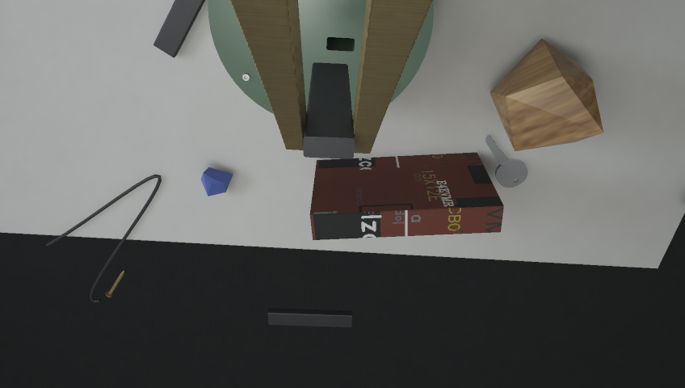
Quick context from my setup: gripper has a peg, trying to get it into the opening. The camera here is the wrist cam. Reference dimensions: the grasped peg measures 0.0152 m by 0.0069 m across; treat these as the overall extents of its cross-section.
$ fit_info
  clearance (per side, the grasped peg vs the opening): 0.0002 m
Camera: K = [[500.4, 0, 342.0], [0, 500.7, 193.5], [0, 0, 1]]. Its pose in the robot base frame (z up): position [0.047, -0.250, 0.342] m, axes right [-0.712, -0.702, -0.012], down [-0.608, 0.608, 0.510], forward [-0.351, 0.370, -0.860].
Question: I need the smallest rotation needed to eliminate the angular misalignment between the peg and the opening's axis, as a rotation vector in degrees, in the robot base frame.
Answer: [-1, 1, 0]
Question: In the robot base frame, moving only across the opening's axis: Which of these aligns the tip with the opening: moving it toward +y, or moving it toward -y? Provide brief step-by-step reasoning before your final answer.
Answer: Move to the right ≈ 3.4 mm, along [-0.71, -0.70, 0.00]
Move toward the bottom of the picture ≈ 6.2 mm, along [-0.70, 0.71, 0.00]
y: 3.4 × -0.7 + 6.2 × 0.71 = 2.0 mm
So: +y
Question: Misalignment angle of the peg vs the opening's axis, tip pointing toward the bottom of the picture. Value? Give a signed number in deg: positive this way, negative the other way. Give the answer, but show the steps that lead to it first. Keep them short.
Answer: Tip at (330, 71)
50 mm back along its center line: (329, 115)
If it were straight, that would be at (325, 114)
The difference has a component of 0.1 px toward the bottom of the picture
At about 2.75 px/mm, that's 0.1 / 2.75 = 0.0 mm
Its back end leans asin(0.0 / 50) = 0° that way
So: 0
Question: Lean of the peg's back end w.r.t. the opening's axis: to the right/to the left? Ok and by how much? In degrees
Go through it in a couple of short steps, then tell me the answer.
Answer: Tip at (330, 71)
50 mm back along its center line: (329, 115)
If it were straight, that would be at (325, 114)
The difference has a component of 4.1 px to the right
At about 2.92 px/mm, that's 4.1 / 2.92 = 1.4 mm
Its back end leans asin(1.4 / 50) = 2° that way, so its tip points to the left
So: 2° right
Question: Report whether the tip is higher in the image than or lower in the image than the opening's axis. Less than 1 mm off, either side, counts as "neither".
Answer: Higher
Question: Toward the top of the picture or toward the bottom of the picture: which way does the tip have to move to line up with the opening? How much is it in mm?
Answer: 6.2 mm down
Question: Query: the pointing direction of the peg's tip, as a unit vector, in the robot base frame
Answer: [0.02, 0.02, -1.00]
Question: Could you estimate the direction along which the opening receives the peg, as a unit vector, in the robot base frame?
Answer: [0.00, 0.00, -1.00]
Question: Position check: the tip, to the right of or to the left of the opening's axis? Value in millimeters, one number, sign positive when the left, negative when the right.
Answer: 3.4
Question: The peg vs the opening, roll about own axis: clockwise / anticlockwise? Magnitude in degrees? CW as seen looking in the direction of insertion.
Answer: 0°
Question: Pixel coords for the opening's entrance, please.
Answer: (340, 44)
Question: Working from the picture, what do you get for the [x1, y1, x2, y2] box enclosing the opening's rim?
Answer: [326, 36, 355, 51]
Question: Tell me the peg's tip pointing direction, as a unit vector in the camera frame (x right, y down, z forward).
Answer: [-0.02, -0.51, 0.86]
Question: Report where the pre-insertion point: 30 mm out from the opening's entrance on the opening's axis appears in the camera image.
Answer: (339, 59)
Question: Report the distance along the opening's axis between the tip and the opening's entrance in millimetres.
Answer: Can't tell exactly when looking along the axis: about 49 to 79 mm. A side view would settle it.
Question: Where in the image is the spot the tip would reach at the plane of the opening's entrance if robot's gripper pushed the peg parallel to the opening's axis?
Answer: (334, 32)
